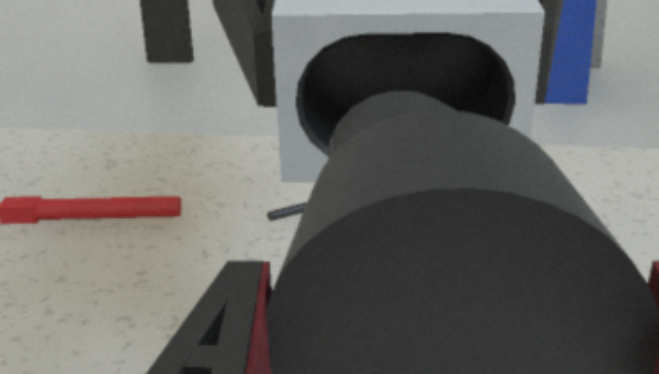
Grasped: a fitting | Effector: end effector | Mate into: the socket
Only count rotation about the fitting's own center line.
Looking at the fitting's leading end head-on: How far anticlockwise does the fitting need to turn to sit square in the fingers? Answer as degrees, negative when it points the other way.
-31
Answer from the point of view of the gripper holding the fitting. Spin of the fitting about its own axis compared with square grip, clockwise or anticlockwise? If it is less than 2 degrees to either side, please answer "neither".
Clockwise
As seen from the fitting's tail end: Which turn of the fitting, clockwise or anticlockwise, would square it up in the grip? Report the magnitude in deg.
31 degrees anticlockwise
